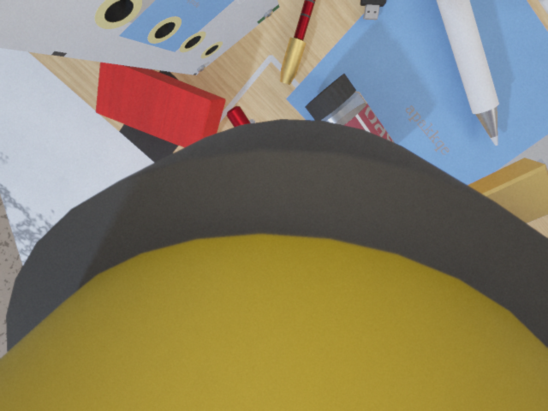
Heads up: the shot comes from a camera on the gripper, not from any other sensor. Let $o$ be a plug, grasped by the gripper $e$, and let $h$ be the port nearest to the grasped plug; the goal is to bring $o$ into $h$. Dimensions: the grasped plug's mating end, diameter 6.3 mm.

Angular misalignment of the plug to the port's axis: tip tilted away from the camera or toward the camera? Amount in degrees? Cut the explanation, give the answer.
0°
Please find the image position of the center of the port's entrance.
(192, 42)
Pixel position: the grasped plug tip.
(231, 109)
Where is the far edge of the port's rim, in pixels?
(194, 45)
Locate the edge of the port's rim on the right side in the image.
(200, 36)
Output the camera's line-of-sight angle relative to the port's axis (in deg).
72
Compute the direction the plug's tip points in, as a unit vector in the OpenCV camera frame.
[-0.54, -0.80, -0.26]
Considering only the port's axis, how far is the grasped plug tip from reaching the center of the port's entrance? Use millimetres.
25.6 mm
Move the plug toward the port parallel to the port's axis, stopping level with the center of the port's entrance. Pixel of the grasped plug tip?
(189, 44)
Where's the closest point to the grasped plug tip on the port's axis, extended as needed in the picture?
(234, 106)
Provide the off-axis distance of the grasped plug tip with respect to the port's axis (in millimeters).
1.4
